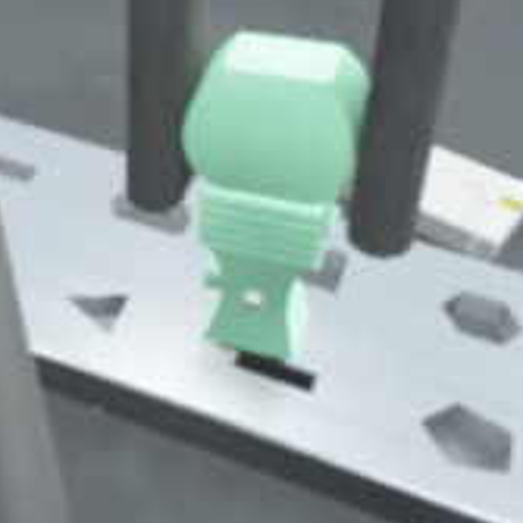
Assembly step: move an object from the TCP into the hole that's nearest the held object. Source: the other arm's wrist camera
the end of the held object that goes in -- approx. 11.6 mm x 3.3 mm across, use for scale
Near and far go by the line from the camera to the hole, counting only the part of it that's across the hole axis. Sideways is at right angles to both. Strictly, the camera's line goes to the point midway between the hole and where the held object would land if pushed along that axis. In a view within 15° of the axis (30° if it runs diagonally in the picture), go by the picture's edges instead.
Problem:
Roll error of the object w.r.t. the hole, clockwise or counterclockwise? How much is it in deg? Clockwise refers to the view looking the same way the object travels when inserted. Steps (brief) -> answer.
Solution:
Across its tip, its midline runs from (221, 340) to (286, 356)
Matched to the hole, that would run from (221, 340) to (286, 356)
So it's rolled about 0°
=> 0°

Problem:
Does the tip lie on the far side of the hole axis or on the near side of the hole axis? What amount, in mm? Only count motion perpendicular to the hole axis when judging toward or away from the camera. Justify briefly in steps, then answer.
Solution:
Tip at (253, 347), hole at (275, 370)
Gap along the axis ≈ 1.2 mm
Pushed straight in, it lands at (251, 352)
Its miss has a component of 8.7 px to the far side
Scale that way ≈ 3.95 px/mm
Offset = 8.7 / 3.95 = 2.2 mm
=> Far side, 2.2 mm

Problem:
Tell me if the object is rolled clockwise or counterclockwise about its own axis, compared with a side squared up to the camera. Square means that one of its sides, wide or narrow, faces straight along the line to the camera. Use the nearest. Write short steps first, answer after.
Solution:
Across its tip, its midline runs from (221, 340) to (286, 356)
Square to the camera, that would run from (220, 343) to (286, 352)
So it's rolled about 8° clockwise
=> Clockwise

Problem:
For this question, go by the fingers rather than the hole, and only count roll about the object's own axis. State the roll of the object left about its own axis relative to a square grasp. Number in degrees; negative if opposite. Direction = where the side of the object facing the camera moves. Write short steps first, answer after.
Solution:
Across its tip, its midline runs from (221, 340) to (286, 356)
Square in the fingers, that would run from (221, 340) to (286, 356)
So it's rolled about 0°
=> 0

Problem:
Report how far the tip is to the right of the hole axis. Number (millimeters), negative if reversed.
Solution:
-4.5

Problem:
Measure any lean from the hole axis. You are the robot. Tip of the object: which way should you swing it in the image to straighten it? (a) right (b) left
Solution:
b

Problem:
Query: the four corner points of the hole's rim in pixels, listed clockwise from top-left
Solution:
(241, 349), (314, 375), (309, 391), (236, 365)

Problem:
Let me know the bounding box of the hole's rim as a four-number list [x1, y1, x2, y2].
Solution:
[236, 349, 314, 391]

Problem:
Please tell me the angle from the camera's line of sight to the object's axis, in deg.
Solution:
45°

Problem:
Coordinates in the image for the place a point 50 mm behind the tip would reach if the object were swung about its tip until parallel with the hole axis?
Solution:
(327, 111)
